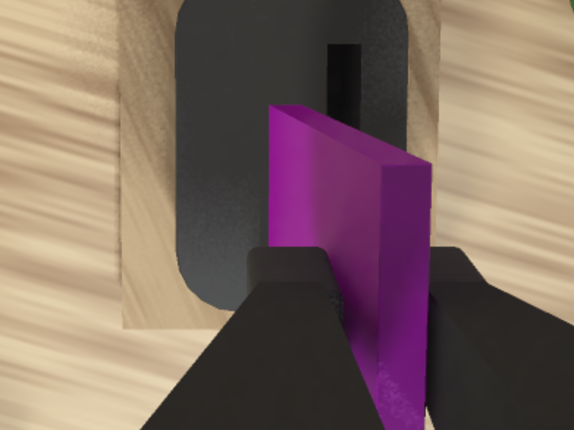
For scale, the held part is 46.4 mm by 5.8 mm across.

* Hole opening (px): (342, 166)
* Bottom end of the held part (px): (284, 230)
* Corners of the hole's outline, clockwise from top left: (327, 44), (361, 44), (357, 286), (324, 286)
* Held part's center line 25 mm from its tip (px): (311, 263)
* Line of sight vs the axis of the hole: 10.3°
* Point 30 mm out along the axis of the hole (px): (365, 190)
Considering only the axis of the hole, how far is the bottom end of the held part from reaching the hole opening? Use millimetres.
Hard to tell from nearly end-on: about 0 to 21 mm. A look from the side would settle it.
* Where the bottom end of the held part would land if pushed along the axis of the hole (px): (280, 219)
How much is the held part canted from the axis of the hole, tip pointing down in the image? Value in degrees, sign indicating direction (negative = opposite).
-1.0
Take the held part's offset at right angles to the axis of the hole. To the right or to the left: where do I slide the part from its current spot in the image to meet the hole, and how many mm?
To the right, 12 mm
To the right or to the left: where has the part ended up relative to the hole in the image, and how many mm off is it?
To the left, 12 mm
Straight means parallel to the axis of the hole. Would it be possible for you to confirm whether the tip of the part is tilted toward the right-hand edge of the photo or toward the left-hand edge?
It is tilted toward the left-hand edge.
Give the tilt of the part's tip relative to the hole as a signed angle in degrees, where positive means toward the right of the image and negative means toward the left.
-6.2°
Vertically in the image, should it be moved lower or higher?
Higher
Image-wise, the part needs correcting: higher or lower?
Higher
